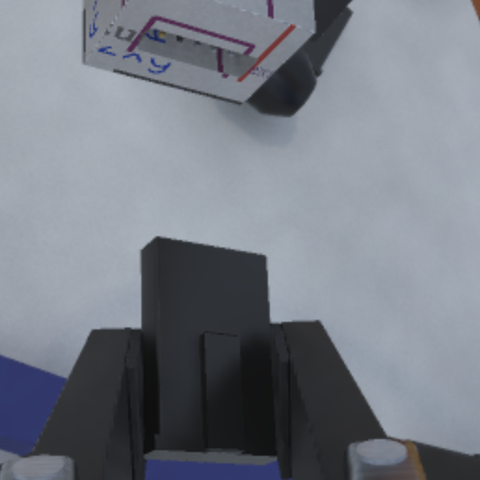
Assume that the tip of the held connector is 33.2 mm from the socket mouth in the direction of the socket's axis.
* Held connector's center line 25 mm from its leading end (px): [210, 421]
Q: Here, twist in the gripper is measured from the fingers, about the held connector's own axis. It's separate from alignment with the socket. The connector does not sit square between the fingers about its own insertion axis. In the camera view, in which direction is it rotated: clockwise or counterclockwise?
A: Clockwise
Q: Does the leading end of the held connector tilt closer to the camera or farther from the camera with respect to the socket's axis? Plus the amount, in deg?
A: Closer, 0.2°
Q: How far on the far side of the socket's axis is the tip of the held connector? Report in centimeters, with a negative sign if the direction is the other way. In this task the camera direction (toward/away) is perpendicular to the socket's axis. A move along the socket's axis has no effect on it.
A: +0.02
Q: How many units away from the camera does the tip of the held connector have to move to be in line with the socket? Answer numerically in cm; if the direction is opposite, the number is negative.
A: -0.02
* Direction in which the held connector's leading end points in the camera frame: [-0.06, -0.94, 0.33]
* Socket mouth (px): [197, 54]
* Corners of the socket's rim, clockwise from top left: [151, 27], [259, 58], [240, 78], [134, 49]
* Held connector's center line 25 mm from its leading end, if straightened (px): [211, 421]
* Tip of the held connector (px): [204, 251]
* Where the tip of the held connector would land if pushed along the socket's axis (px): [197, 54]
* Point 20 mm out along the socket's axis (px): [202, 169]
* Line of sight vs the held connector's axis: 67.5°
